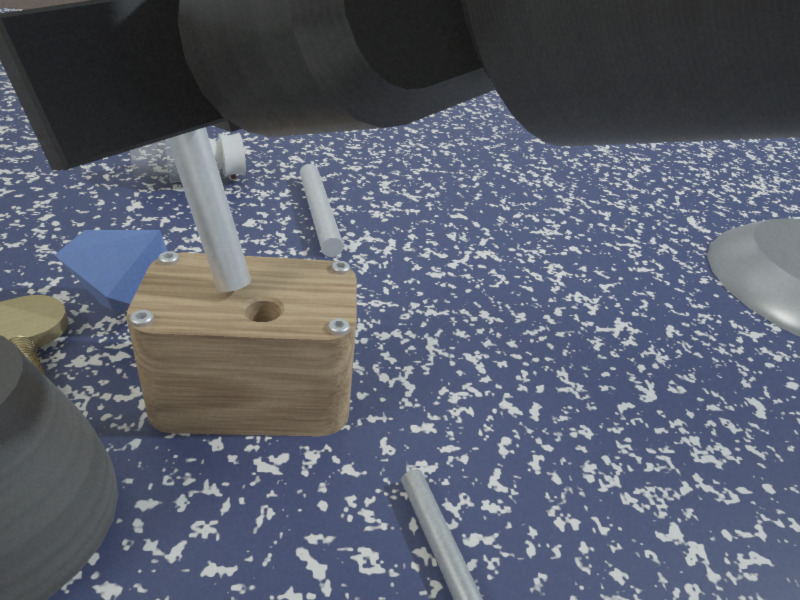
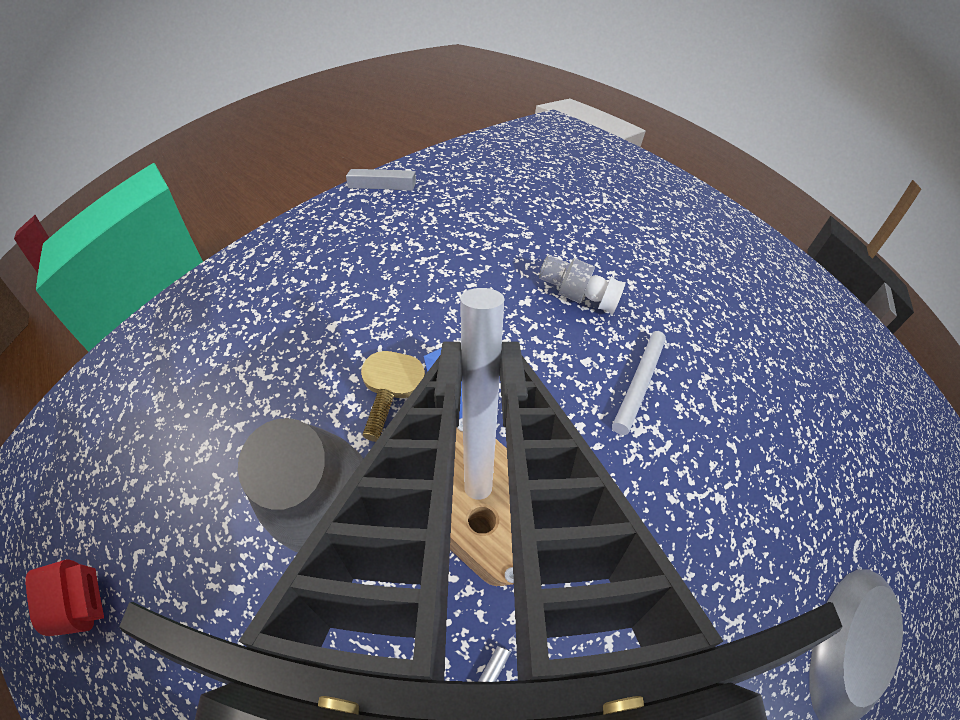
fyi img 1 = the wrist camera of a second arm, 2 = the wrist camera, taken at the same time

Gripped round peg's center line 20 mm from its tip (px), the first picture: (215, 224)
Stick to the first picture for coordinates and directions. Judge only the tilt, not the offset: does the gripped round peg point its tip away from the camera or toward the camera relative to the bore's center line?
Toward
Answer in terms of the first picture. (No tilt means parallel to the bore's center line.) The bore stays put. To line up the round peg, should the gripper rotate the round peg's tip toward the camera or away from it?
Rotate the tip 13° away from the camera.
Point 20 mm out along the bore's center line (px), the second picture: (487, 508)
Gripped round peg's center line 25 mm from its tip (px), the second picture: (479, 448)
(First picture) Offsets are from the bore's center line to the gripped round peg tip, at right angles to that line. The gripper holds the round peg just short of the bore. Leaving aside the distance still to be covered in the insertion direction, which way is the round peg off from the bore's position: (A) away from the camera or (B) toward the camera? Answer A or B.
A
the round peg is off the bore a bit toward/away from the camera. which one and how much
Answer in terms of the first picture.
away, 9 mm
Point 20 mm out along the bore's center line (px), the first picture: (260, 254)
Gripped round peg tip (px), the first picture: (234, 283)
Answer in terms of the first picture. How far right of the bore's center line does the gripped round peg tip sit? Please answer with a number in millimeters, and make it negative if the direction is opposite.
-8
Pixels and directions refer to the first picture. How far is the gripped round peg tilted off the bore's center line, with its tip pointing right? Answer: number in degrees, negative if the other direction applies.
12
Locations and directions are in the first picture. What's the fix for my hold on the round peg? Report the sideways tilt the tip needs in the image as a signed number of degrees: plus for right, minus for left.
-12°
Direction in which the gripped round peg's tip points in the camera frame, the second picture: [-0.02, 0.78, 0.62]
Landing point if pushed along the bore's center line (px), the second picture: (477, 490)
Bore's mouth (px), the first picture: (263, 308)
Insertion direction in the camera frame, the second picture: [-0.08, 0.56, 0.83]
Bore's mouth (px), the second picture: (482, 519)
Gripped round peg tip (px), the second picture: (478, 487)
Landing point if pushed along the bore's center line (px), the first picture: (234, 292)
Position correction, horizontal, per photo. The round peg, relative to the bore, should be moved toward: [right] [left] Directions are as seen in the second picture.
Right
